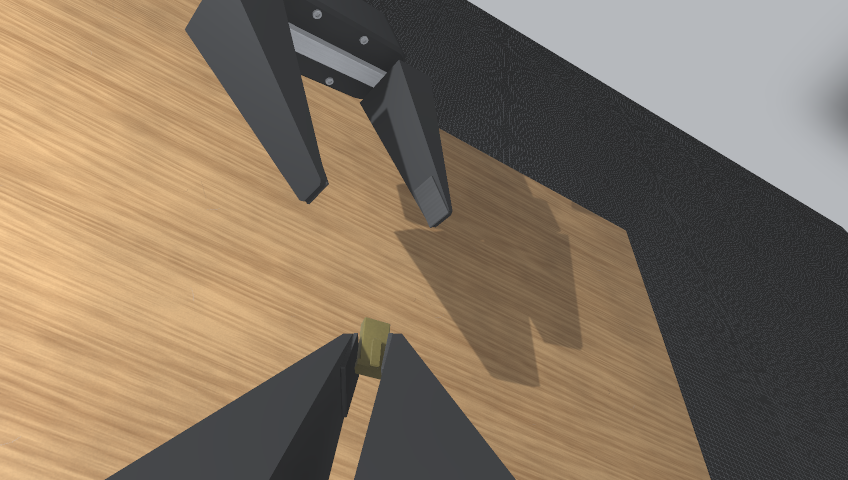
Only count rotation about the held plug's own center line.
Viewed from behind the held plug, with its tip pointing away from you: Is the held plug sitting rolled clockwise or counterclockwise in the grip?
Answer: Clockwise
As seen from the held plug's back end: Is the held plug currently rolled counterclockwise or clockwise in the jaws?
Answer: Clockwise
